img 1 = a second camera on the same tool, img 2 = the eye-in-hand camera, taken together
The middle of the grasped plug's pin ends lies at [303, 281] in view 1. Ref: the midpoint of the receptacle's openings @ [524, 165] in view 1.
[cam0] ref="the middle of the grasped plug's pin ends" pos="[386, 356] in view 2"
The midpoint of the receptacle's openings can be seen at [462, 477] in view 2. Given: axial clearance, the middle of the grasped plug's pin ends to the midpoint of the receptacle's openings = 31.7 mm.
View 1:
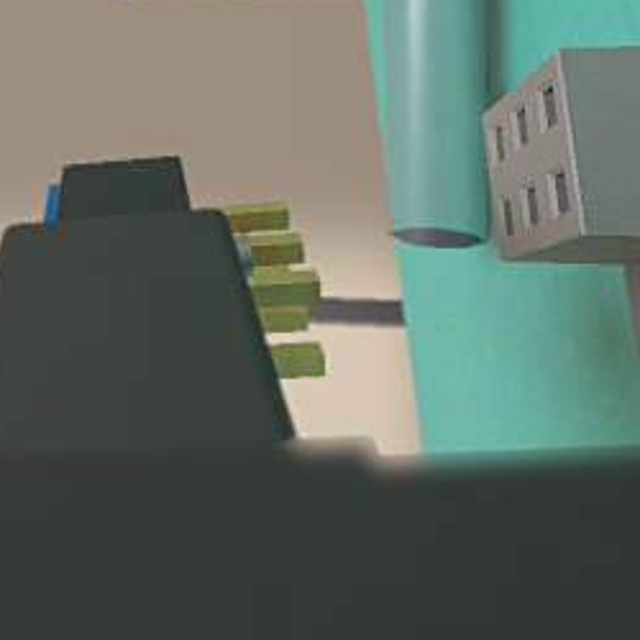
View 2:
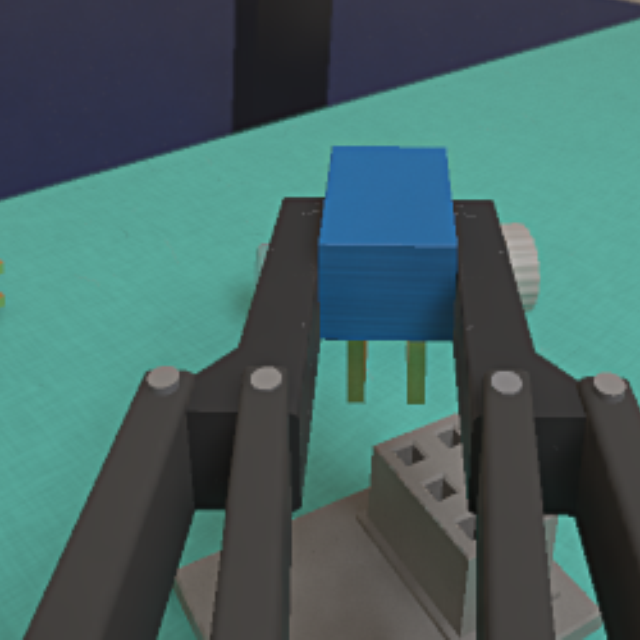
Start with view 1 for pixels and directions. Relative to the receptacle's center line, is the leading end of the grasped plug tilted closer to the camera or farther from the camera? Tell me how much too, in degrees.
farther, 4°
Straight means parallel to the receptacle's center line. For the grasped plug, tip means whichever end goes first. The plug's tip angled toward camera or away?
away
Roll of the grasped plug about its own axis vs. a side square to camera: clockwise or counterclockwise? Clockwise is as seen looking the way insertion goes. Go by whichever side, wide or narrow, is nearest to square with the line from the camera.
clockwise
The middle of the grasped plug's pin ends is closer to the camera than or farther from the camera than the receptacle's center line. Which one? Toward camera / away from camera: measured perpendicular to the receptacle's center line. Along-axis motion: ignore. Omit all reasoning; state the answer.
farther
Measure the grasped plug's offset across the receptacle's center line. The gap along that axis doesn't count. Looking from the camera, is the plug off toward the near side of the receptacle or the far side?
Far side
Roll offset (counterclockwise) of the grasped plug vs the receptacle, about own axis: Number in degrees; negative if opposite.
-33
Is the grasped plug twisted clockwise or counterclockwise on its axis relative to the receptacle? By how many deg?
clockwise, 33°
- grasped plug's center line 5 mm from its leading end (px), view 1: [271, 284]
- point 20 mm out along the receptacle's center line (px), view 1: [382, 164]
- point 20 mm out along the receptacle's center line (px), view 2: [470, 401]
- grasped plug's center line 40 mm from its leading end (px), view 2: [388, 194]
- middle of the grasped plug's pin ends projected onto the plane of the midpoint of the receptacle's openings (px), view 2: [376, 479]
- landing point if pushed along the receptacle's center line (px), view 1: [520, 289]
